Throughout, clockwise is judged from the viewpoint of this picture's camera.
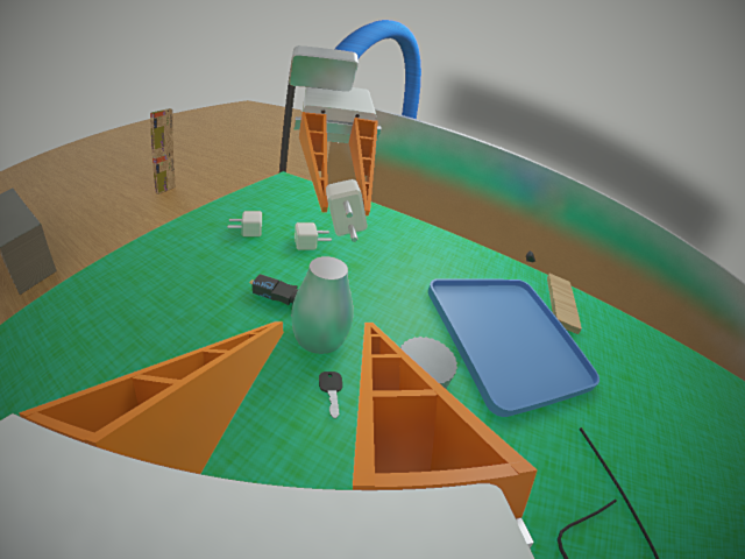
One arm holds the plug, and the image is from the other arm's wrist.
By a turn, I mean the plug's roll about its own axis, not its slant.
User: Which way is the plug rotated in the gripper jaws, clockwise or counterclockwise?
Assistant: Counterclockwise
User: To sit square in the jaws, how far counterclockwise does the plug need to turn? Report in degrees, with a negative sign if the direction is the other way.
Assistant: -19
